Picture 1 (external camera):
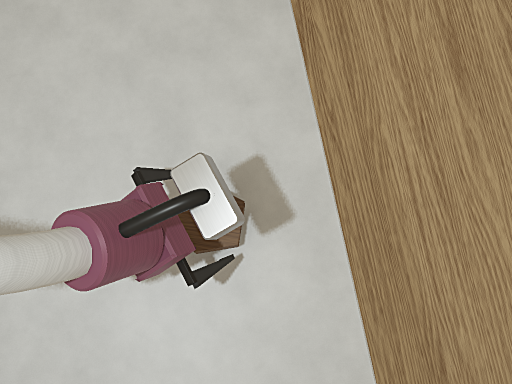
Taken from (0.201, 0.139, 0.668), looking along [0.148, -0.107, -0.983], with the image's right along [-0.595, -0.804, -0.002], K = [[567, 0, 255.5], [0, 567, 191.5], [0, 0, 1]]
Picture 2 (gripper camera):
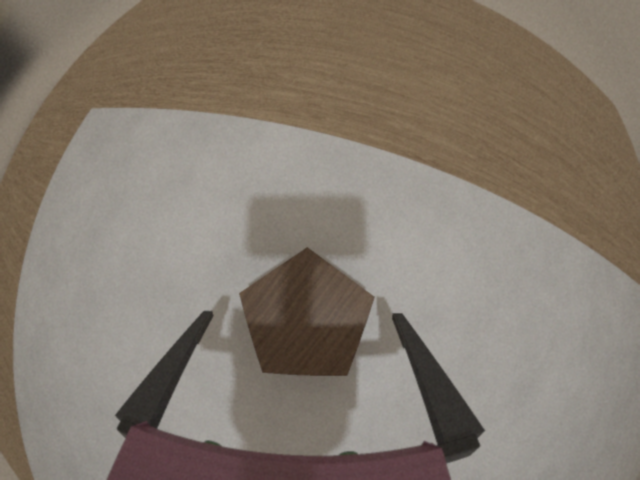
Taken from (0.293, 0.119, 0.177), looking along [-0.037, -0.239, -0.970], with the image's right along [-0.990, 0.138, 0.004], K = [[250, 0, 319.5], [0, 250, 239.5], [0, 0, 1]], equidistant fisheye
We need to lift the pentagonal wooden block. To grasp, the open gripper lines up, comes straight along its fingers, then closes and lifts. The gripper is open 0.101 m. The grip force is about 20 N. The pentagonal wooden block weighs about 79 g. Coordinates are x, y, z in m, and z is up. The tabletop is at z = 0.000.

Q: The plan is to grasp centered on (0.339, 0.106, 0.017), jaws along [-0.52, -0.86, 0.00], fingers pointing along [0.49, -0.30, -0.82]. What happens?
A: It slips out as the fingers close.
